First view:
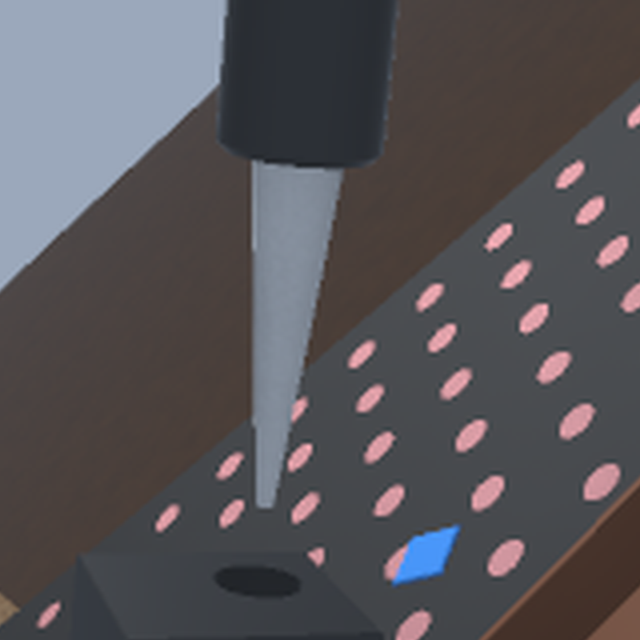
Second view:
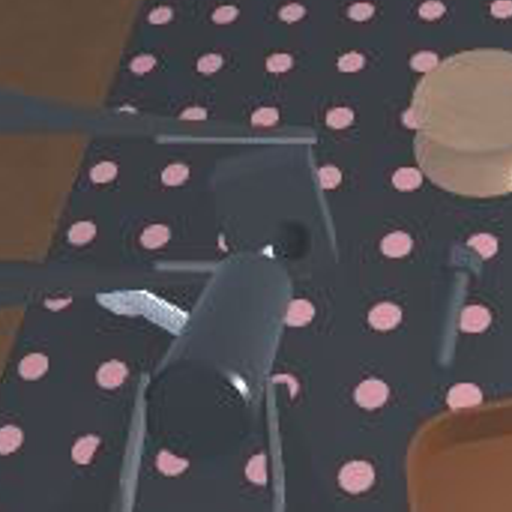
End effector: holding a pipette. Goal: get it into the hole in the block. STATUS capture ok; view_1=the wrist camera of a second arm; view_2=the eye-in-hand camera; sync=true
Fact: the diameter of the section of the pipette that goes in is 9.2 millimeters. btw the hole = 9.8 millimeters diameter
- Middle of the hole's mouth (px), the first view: (258, 581)
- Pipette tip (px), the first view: (264, 504)
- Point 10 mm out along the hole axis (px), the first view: (267, 493)
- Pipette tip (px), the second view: (269, 249)
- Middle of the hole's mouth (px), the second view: (290, 241)
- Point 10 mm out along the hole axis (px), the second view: (290, 251)
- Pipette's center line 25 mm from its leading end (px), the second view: (257, 276)
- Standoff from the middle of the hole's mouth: 10 mm
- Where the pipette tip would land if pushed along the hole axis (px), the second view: (270, 239)
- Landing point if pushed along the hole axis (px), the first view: (254, 597)
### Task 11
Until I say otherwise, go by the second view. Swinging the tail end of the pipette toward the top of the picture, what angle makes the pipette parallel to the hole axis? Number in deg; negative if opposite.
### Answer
0
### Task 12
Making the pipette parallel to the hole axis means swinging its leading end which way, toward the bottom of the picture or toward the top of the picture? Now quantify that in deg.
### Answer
0 degrees
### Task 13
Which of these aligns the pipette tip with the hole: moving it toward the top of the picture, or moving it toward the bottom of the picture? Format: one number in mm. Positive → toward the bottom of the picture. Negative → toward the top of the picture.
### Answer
0
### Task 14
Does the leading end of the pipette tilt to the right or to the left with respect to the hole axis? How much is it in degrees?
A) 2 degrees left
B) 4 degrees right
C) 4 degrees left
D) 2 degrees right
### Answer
B
